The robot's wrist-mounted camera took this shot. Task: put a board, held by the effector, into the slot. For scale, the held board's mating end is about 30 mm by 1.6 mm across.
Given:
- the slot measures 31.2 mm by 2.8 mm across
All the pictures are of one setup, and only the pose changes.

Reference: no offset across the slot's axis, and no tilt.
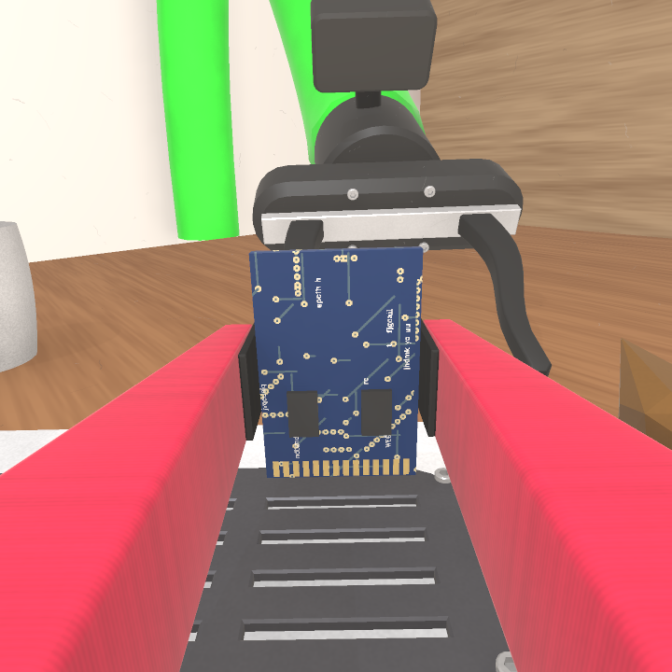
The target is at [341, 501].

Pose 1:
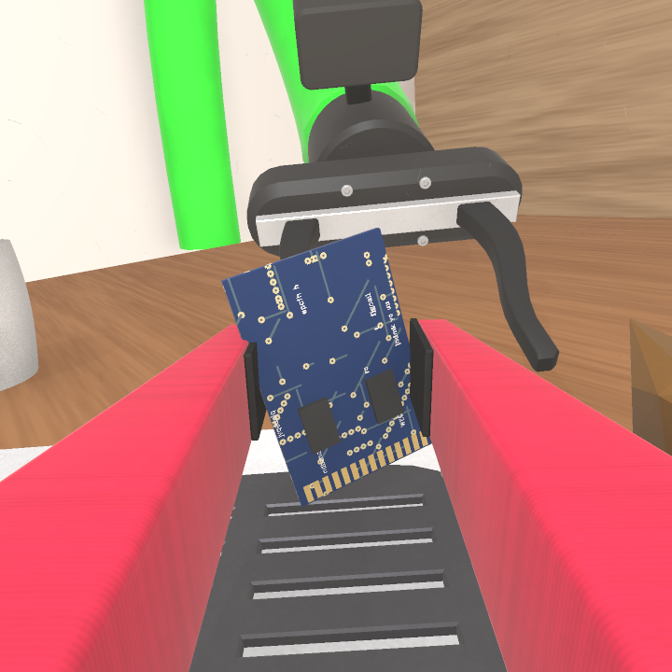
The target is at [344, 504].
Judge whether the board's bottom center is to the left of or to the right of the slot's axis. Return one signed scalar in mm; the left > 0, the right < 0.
-5.5

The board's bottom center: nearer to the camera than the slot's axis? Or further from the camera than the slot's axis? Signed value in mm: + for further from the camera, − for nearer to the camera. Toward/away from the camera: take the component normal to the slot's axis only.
3.2

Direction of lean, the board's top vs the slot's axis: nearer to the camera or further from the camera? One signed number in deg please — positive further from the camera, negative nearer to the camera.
1
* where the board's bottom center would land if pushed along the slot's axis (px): [370, 492]
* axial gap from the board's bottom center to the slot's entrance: 4.9 mm

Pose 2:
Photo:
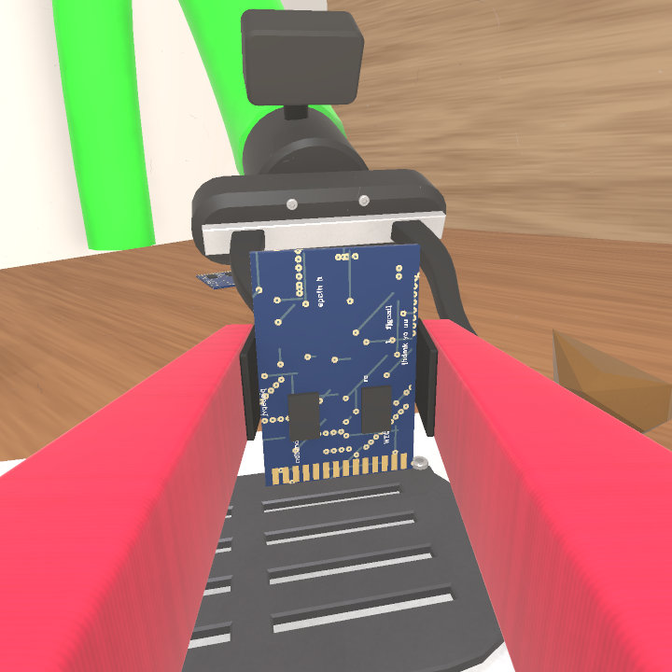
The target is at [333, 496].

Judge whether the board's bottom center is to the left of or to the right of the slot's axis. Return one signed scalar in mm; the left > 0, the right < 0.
-1.5

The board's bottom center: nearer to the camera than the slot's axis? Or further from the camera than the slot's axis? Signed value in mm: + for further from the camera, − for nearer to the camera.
-7.4

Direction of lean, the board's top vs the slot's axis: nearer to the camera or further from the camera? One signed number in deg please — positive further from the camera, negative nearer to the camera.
1
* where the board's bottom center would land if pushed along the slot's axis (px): [341, 519]
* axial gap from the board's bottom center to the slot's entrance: 10.7 mm

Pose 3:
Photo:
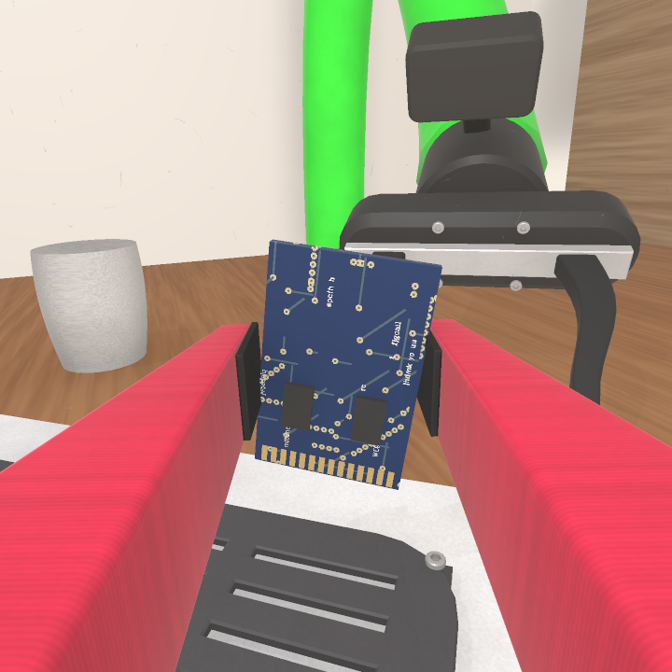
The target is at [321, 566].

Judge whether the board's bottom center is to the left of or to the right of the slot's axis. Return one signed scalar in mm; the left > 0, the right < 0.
-1.7

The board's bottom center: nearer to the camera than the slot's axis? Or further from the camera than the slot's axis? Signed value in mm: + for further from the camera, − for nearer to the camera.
4.5

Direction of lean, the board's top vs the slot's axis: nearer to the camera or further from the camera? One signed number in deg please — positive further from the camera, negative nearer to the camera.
-3
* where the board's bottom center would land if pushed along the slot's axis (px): [328, 549]
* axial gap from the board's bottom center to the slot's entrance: 19.6 mm

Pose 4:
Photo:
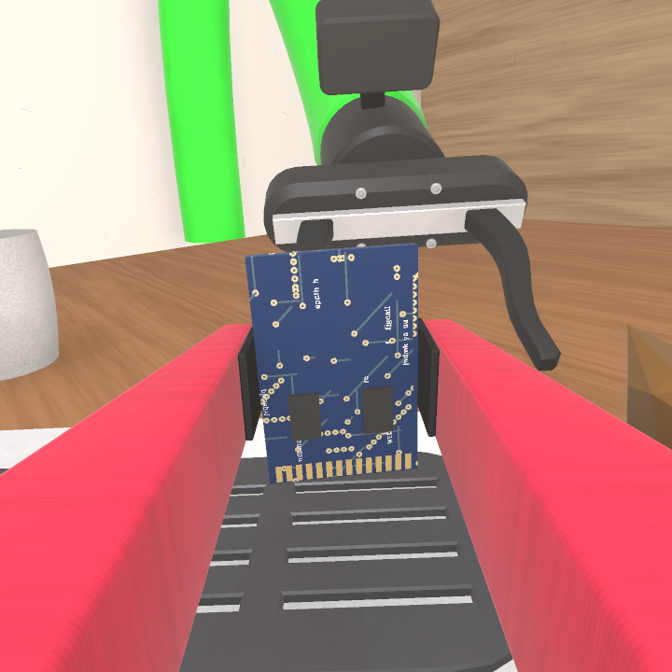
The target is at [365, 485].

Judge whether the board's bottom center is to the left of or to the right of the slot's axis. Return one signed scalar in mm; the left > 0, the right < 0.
4.5

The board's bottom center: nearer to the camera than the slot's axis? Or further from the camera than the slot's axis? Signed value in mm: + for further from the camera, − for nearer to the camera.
-6.0

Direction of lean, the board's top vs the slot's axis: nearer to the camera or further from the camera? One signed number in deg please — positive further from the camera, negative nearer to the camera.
0
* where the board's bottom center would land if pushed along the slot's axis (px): [345, 504]
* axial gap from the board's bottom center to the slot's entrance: 7.2 mm

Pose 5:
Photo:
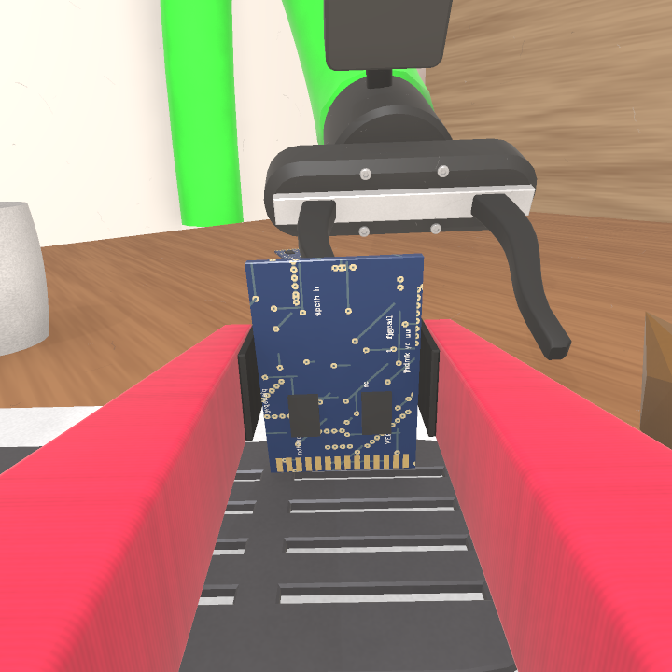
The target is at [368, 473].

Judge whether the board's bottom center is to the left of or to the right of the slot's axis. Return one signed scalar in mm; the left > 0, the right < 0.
5.4

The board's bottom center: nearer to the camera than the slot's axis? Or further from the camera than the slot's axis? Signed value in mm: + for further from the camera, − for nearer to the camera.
0.9

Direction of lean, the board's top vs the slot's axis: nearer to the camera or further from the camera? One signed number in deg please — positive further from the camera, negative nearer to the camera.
-6
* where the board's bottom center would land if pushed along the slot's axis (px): [342, 470]
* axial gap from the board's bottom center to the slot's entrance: 0.4 mm

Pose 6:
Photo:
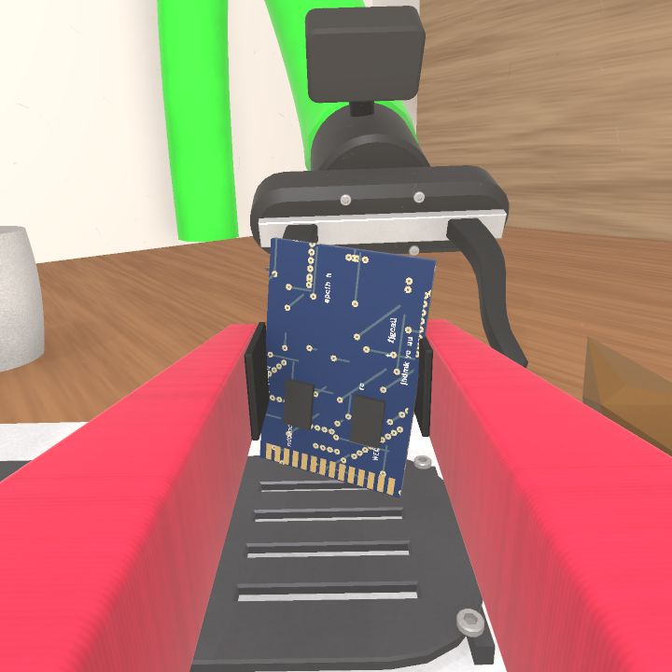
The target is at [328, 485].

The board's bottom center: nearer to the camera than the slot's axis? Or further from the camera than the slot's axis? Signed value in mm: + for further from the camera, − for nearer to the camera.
-10.3

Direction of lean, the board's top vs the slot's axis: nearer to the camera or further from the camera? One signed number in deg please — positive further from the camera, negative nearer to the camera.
1
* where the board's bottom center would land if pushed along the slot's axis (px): [329, 516]
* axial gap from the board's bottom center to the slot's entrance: 9.9 mm

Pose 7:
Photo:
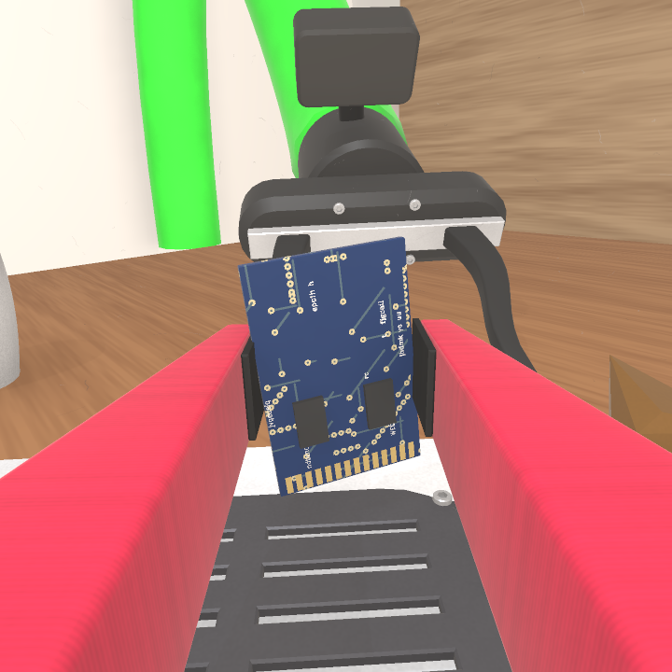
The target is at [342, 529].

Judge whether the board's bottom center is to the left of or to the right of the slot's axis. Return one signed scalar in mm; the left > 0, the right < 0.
-2.3

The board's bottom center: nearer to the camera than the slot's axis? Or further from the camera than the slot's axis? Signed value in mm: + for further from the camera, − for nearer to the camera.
2.0

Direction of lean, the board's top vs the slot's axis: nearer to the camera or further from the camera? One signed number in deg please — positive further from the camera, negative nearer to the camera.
-1
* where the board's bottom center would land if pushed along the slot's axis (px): [353, 522]
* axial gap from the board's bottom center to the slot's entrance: 11.9 mm
